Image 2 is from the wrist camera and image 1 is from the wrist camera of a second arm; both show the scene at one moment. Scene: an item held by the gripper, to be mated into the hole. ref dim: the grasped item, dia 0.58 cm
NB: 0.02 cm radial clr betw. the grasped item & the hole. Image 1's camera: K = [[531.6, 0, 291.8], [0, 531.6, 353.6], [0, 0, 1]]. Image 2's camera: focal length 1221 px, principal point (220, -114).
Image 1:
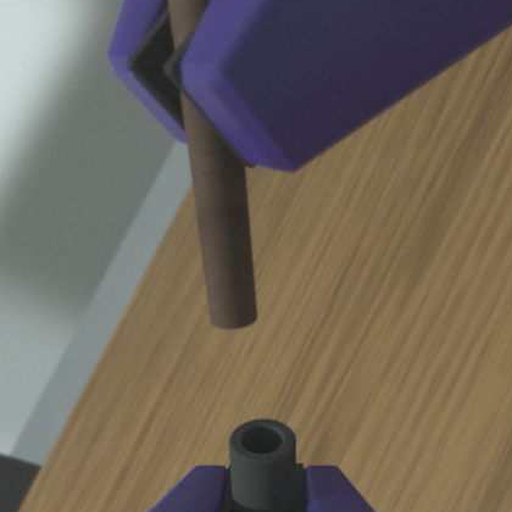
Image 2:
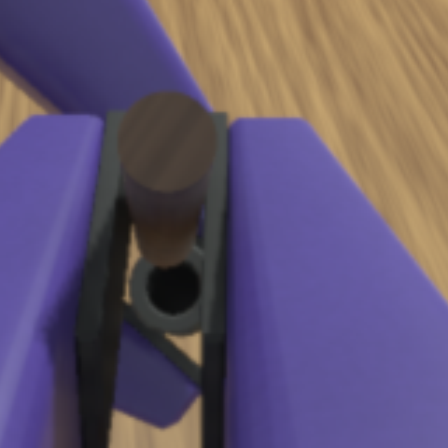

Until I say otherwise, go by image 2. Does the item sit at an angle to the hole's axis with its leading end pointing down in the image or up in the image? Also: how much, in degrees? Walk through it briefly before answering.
Leading end at (165, 235)
50 mm back along its center line: (167, 141)
If it were straight, that would be at (119, 158)
The difference has a component of 17.3 px up in the image
At about 17.53 px/mm, that's 17.3 / 17.53 = 1.0 mm
Its tail end leans asin(1.0 / 50) = 1° that way, so its leading end points down in the image
=> 1° down
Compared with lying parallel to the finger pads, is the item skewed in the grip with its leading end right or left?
left
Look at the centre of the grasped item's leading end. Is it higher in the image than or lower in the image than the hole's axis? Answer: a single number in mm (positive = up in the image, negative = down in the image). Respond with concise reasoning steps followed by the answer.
Leading end at (165, 235), hole at (173, 286)
Gap along the axis ≈ 21.1 mm
Pushed straight in, it lands at (175, 252)
Its miss has a component of 34.8 px up in the image
Scale that way ≈ 9.39 px/mm
Offset = 34.8 / 9.39 = 3.7 mm
=> 3.7
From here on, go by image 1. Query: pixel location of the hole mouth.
(262, 438)
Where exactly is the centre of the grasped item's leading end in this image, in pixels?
(234, 318)
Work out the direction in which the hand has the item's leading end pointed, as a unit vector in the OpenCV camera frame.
[0.04, 0.86, 0.50]
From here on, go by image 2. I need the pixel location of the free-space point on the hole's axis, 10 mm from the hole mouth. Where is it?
(168, 282)
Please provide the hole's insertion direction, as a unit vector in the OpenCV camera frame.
[0.01, 0.36, 0.93]
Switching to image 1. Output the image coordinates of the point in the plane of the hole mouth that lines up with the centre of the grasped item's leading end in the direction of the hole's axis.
(241, 448)
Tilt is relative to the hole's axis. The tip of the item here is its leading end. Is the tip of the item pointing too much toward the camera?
Yes
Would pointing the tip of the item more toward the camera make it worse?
Yes
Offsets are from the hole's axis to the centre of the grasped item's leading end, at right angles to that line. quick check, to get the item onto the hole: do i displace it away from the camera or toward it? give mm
away from the camera, 1.9 mm
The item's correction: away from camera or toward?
Away from the camera.
